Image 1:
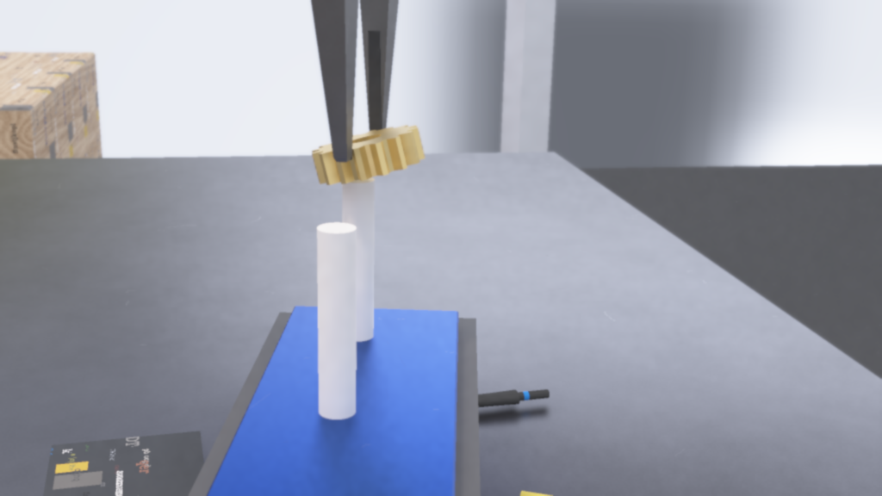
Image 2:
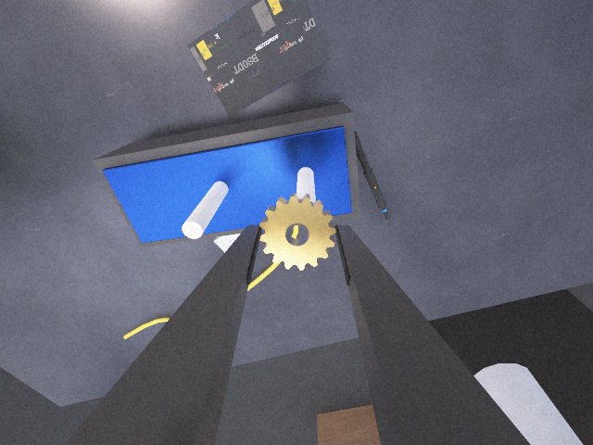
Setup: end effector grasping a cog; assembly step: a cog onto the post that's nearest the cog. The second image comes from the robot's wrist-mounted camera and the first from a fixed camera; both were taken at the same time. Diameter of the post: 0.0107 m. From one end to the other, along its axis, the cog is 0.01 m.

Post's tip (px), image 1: (358, 179)
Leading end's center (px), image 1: (372, 169)
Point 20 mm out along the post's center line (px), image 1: (358, 119)
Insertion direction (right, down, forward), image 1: [-0.02, 0.96, 0.29]
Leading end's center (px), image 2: (297, 228)
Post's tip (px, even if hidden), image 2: (305, 213)
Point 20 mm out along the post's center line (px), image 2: (306, 235)
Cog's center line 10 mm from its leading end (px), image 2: (297, 234)
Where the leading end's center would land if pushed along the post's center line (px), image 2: (298, 223)
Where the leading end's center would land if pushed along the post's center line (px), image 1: (372, 183)

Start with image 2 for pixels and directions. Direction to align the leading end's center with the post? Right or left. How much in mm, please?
Right, 3.8 mm

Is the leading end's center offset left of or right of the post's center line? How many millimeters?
Left, 3.8 mm

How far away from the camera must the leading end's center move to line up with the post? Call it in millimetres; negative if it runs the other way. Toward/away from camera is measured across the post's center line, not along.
-5.7

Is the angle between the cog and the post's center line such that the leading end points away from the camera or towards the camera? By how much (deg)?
Away, 14 degrees

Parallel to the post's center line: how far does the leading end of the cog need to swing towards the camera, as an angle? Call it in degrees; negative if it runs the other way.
14

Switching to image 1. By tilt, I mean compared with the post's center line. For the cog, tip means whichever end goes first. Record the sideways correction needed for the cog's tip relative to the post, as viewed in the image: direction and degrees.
Left, 14°

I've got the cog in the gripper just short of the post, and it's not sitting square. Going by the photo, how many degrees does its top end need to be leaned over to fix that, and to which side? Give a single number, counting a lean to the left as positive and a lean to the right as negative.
-14°
